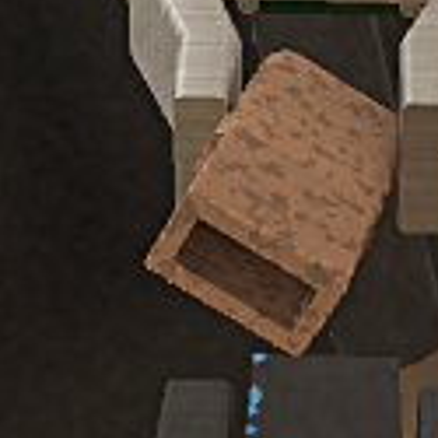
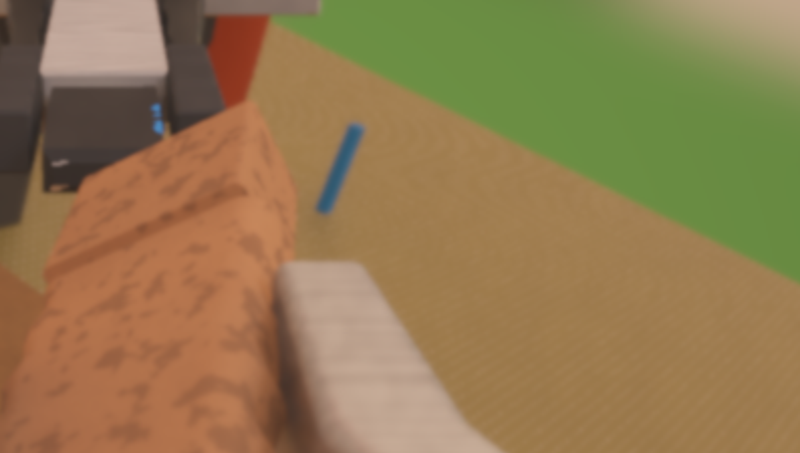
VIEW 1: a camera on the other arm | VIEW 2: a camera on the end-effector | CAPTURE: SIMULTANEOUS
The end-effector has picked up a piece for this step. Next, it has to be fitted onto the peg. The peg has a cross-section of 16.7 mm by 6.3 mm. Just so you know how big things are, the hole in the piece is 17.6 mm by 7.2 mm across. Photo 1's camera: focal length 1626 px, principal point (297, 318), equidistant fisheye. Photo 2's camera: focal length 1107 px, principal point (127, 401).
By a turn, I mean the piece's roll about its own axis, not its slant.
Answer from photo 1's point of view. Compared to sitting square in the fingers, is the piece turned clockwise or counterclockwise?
Clockwise

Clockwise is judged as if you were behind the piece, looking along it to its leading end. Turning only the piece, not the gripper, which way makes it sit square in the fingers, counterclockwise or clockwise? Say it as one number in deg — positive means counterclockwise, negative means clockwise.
-29

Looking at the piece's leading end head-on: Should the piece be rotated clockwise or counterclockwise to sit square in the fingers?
Counterclockwise

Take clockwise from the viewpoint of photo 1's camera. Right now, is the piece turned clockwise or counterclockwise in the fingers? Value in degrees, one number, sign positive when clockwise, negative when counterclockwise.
29
